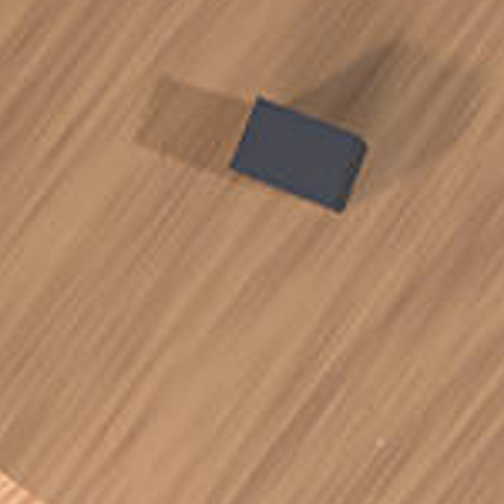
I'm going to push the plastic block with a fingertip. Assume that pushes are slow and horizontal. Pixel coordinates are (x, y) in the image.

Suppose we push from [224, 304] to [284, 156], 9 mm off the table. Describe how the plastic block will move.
It slides, and turns clockwise by about 40° (seen from above).

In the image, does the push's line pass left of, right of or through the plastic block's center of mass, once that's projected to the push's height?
Left of it

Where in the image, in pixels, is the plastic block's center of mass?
[301, 157]

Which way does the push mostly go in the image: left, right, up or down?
up
